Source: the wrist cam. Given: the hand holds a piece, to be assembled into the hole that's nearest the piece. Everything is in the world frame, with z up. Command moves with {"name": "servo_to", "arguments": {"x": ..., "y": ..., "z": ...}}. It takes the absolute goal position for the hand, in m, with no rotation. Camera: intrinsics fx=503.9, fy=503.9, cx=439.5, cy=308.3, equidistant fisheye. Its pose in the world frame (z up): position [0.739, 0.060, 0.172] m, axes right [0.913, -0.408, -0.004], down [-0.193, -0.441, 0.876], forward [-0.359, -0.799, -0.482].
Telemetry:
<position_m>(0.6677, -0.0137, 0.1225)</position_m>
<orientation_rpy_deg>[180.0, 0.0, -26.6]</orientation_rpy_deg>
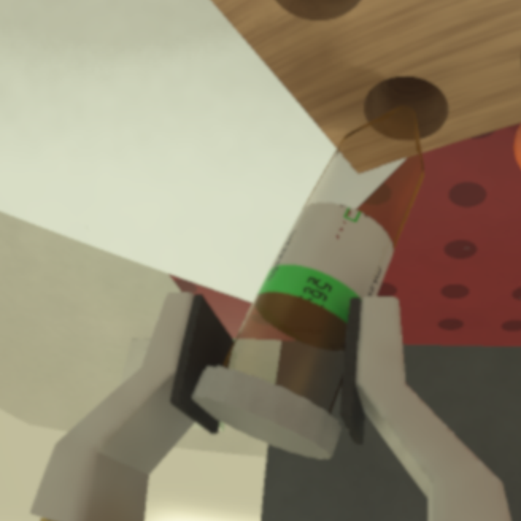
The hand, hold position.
{"name": "servo_to", "arguments": {"x": 0.6677, "y": -0.0137, "z": 0.1225}}
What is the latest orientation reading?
[180.0, 0.0, -26.6]
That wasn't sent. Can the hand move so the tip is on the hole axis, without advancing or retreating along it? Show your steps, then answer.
Now at (0.6677, -0.0137, 0.1225)
Move by (-0.0001, 0.0000, 0.0000)
x: 0.6677 - 0.0001 = 0.6676
y: -0.0137 + 0.0000 = -0.0137
z: 0.1225 + 0.0000 = 0.1225
Final answer: {"name": "servo_to", "arguments": {"x": 0.6676, "y": -0.0137, "z": 0.1225}}
